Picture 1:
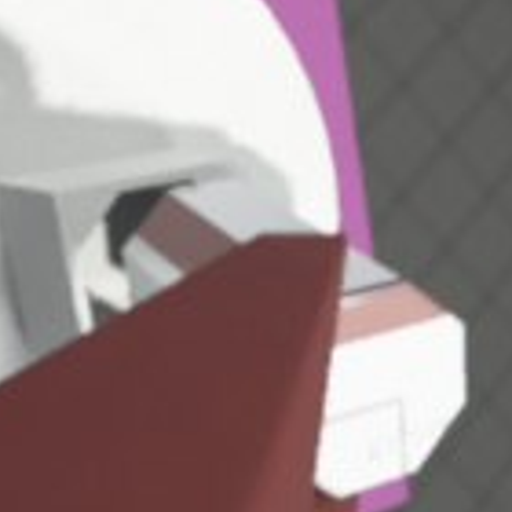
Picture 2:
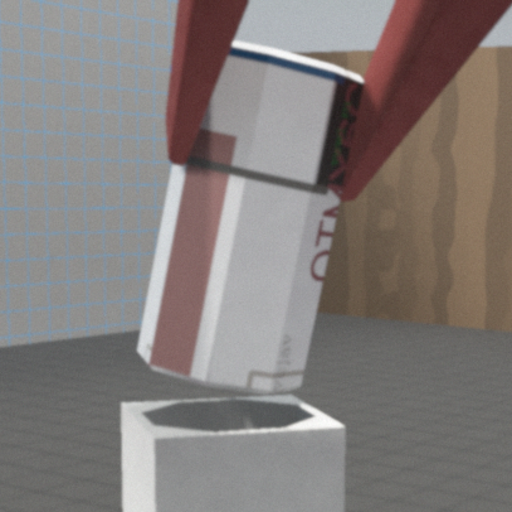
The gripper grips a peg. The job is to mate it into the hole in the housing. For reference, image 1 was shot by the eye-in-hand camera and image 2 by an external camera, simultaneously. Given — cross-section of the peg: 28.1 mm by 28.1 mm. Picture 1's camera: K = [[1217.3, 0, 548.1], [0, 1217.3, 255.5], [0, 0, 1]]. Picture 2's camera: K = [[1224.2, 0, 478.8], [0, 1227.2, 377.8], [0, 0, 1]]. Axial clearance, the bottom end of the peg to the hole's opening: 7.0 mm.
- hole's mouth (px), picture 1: (171, 270)
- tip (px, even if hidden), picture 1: (209, 263)
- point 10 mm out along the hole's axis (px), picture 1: (195, 276)
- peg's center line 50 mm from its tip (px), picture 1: (347, 371)
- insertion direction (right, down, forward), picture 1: [-0.63, -0.10, 0.77]
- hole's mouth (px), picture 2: (229, 414)
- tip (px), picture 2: (218, 373)
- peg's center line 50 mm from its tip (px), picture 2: (272, 102)
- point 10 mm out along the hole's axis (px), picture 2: (229, 360)
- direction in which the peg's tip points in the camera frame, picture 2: [-0.22, 0.96, 0.14]
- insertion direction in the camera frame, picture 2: [-0.03, 0.99, 0.16]
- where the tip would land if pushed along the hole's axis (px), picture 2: (218, 410)
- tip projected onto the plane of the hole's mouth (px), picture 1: (192, 258)
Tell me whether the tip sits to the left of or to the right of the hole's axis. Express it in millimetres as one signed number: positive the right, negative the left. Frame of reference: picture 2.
-1.9
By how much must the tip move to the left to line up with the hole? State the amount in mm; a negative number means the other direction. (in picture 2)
-1.9
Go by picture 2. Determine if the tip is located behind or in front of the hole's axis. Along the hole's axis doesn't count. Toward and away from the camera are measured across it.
behind
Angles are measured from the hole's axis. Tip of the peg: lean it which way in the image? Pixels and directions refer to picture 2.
Right
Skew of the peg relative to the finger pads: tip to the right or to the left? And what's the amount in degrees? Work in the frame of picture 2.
0.0°
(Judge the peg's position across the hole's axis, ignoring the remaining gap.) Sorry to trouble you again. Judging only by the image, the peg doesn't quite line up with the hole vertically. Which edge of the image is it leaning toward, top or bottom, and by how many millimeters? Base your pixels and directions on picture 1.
Top, 2.8 mm
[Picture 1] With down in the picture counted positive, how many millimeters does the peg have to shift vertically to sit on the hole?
2.8 mm
